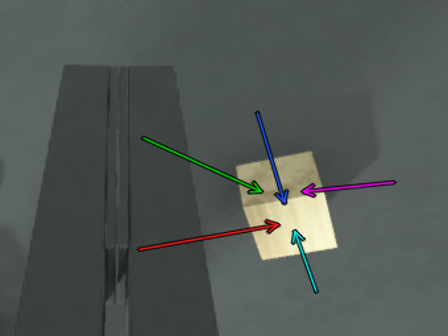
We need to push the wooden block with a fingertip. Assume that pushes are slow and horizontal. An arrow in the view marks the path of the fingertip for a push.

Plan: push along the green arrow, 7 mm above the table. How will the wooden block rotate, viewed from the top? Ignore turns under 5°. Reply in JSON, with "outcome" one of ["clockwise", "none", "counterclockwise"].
{"outcome": "none"}
